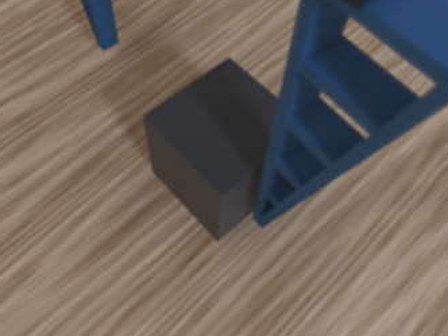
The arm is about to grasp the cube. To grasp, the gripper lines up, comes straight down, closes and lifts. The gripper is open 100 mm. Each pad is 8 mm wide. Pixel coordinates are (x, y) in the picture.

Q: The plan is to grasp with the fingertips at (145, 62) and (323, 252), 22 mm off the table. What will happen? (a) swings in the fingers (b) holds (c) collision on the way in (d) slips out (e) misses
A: b
